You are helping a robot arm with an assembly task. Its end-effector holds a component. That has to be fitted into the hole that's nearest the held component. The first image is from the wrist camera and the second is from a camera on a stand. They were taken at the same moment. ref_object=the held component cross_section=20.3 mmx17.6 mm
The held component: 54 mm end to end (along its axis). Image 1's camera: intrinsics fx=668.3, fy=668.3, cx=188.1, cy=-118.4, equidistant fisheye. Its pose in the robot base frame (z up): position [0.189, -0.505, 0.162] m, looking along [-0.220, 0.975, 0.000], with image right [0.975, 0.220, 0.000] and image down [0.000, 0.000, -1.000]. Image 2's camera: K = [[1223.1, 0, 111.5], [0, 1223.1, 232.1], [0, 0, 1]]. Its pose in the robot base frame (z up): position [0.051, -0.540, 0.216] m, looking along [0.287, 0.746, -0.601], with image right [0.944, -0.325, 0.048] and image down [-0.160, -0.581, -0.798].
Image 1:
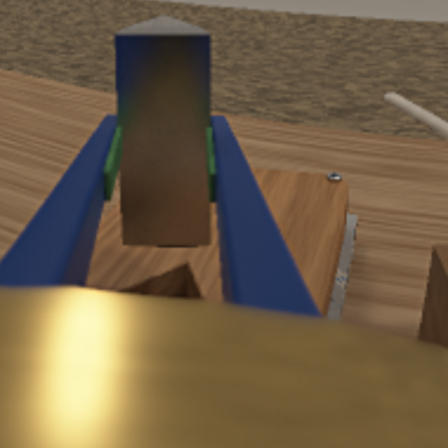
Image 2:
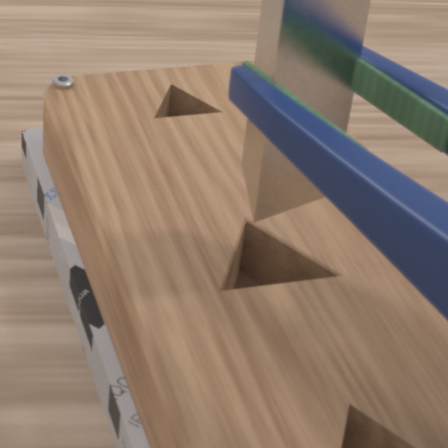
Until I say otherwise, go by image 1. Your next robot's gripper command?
Roll the component 18° clockwise, as seen from its top. Then guide it straight in.

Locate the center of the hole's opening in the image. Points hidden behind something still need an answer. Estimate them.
(169, 289)

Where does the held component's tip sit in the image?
(167, 237)

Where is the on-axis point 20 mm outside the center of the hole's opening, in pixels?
(168, 223)

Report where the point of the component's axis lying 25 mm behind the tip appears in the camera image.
(165, 144)

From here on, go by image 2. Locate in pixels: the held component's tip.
(276, 197)

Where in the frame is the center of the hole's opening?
(269, 260)

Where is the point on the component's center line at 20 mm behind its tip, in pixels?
(288, 111)

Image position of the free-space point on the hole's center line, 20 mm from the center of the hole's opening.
(282, 179)

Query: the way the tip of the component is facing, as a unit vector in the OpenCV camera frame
[-0.04, 0.80, 0.60]

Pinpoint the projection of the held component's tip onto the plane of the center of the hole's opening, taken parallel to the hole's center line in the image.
(266, 258)

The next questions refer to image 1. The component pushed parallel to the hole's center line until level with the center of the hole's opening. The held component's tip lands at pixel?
(167, 288)

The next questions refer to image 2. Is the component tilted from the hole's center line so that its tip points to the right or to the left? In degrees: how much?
0°
